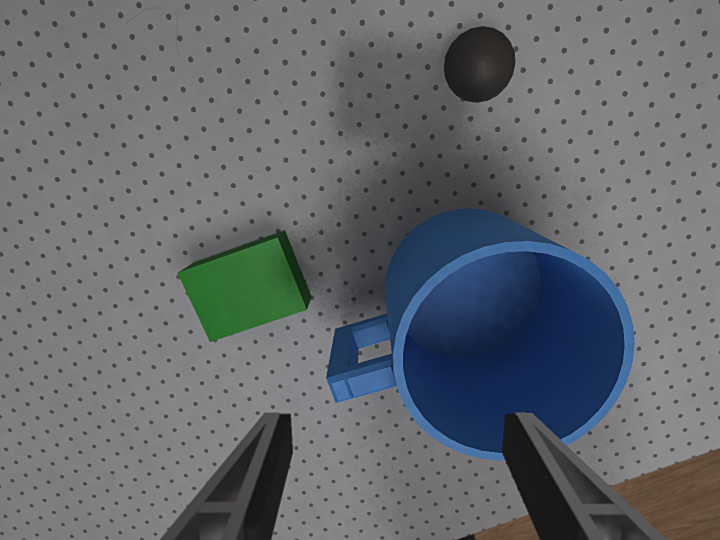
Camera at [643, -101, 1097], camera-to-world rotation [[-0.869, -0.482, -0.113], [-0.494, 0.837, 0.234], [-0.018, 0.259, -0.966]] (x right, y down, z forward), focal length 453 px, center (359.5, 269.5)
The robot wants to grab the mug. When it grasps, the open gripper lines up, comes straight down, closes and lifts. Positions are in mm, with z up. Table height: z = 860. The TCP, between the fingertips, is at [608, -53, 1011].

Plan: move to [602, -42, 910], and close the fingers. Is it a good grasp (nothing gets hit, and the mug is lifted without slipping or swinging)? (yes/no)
yes
